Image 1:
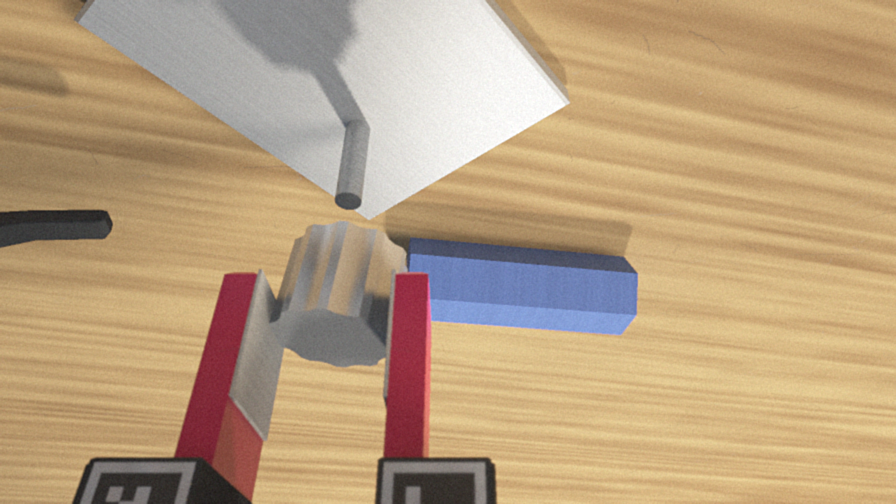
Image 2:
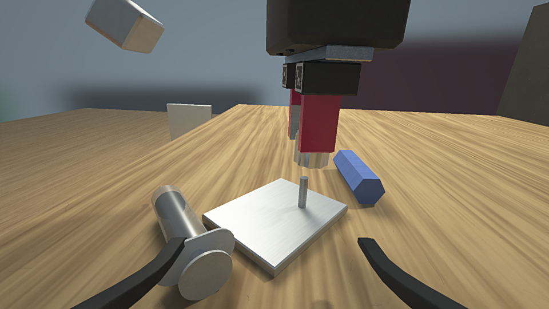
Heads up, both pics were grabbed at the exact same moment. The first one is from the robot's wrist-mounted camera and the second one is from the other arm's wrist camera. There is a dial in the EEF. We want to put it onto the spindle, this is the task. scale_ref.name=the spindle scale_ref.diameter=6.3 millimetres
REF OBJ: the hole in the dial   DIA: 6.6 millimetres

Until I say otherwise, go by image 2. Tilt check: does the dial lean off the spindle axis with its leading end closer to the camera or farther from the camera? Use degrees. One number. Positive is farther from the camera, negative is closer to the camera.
5
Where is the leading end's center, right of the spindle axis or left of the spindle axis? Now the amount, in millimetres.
Right, 4 mm
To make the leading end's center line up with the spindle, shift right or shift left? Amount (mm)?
Left, 4 mm
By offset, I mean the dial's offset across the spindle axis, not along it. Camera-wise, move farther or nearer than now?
Nearer
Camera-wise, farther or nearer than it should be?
Farther
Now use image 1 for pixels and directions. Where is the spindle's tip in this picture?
(348, 201)
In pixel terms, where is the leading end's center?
(351, 256)
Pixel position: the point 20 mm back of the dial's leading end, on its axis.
(333, 335)
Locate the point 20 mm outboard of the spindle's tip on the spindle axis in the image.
(338, 271)
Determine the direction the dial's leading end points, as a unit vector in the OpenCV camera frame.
[0.09, -0.81, 0.58]
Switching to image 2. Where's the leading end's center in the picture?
(310, 160)
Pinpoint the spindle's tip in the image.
(304, 177)
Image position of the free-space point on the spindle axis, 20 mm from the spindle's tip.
(306, 152)
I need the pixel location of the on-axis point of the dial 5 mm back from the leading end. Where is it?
(311, 154)
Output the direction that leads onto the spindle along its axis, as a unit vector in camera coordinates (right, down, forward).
[-0.03, 0.94, 0.34]
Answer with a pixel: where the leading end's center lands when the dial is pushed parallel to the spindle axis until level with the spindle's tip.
(309, 176)
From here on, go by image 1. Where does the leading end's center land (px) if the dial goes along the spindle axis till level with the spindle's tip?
(357, 213)
